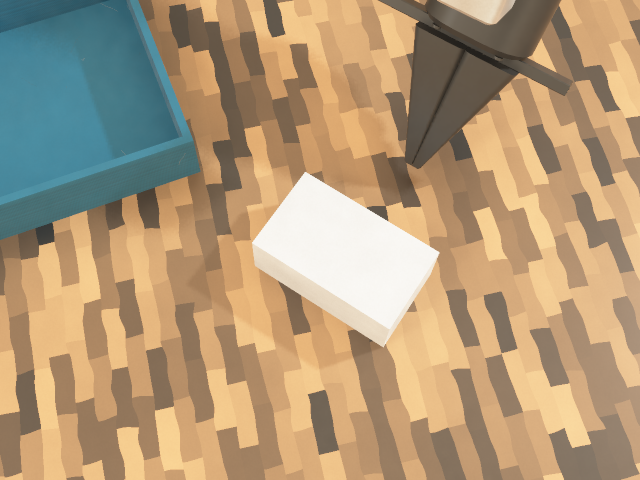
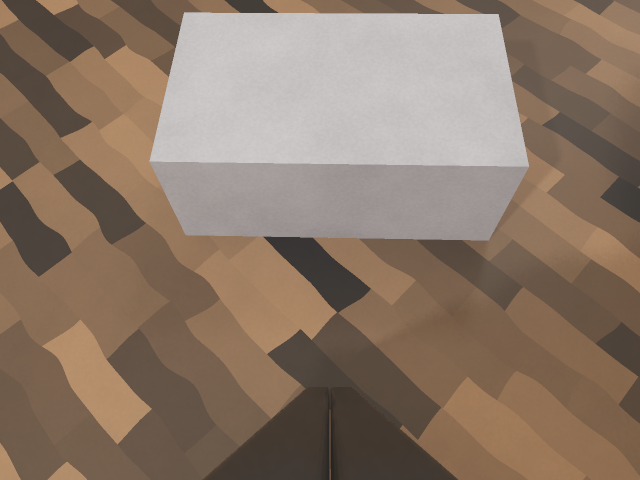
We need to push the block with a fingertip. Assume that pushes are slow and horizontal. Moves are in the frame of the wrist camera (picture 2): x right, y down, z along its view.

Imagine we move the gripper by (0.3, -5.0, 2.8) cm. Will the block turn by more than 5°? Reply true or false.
false

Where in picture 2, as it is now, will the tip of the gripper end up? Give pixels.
(339, 173)
